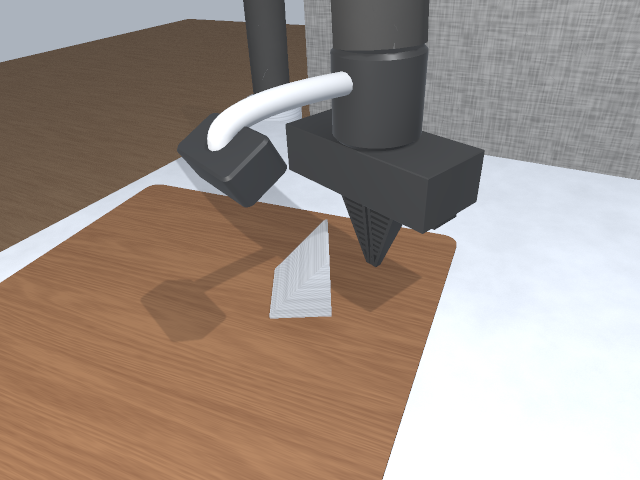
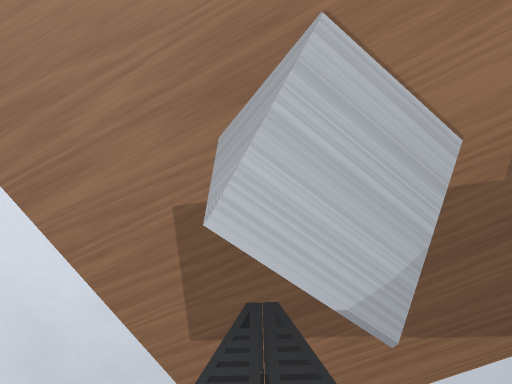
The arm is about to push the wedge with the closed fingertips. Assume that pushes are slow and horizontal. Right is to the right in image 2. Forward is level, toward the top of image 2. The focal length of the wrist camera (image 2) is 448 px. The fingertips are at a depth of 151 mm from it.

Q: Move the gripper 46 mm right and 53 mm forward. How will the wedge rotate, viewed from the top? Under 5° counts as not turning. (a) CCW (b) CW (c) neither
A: a

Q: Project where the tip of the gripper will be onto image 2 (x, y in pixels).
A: [426, 164]

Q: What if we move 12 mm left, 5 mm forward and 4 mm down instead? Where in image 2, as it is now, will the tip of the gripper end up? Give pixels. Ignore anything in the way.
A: [227, 287]

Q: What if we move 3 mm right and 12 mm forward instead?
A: [271, 280]

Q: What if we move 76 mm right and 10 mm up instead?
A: [502, 328]

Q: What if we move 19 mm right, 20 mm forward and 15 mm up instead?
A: [330, 290]
